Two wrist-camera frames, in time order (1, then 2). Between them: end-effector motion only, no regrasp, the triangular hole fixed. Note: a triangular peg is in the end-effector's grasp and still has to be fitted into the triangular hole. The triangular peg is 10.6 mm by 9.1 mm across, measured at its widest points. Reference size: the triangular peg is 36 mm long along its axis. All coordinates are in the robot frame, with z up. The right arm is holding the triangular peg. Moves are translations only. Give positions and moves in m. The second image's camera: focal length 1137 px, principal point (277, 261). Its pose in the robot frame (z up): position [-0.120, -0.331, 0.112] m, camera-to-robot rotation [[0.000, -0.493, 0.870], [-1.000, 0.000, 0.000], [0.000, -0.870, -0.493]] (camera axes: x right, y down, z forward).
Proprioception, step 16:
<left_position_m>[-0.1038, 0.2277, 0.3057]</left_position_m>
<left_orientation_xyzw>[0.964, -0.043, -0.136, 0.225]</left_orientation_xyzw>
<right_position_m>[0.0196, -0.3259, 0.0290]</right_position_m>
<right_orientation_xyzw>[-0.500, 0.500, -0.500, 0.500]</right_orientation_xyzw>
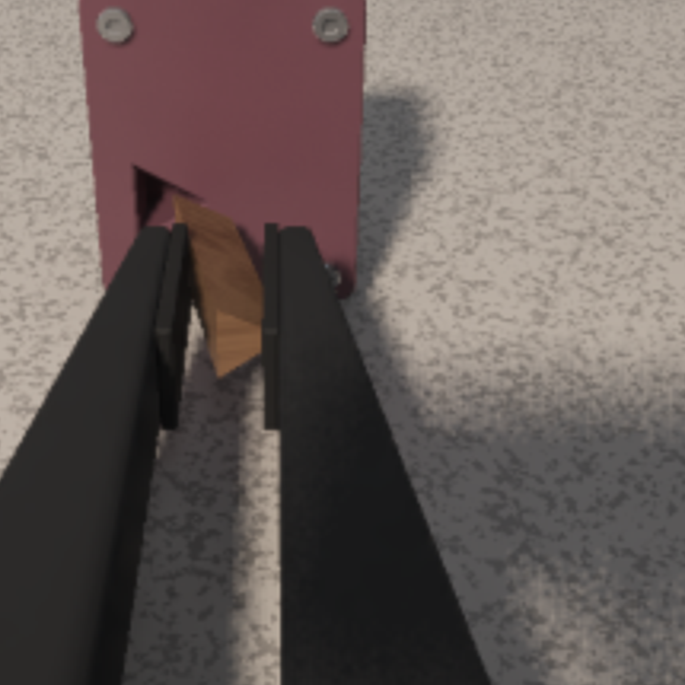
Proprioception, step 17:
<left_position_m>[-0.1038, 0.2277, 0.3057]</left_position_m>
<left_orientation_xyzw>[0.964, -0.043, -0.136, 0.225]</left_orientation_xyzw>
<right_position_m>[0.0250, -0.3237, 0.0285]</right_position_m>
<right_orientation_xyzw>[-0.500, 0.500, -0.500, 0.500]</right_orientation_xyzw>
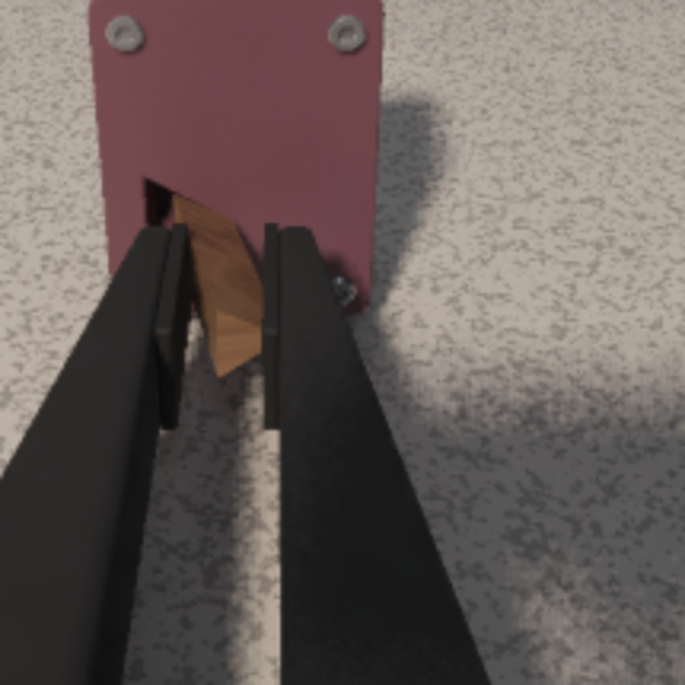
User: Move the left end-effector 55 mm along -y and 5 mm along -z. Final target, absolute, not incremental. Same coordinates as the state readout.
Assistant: [-0.1038, 0.1727, 0.3007]
